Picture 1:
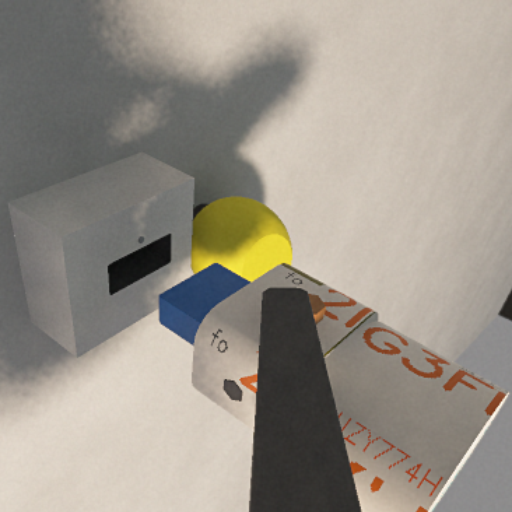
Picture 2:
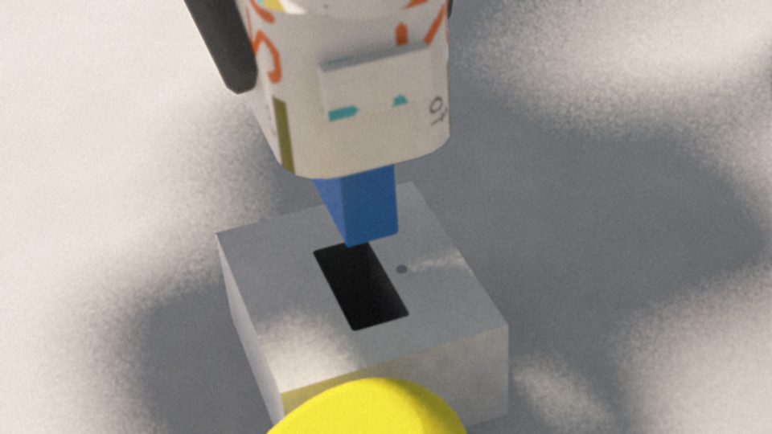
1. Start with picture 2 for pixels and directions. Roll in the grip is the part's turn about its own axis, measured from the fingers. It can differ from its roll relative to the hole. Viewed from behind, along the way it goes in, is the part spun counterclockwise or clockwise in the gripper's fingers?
clockwise
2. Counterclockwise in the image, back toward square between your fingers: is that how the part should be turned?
Yes
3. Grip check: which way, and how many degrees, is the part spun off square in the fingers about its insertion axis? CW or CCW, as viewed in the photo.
CW 7°
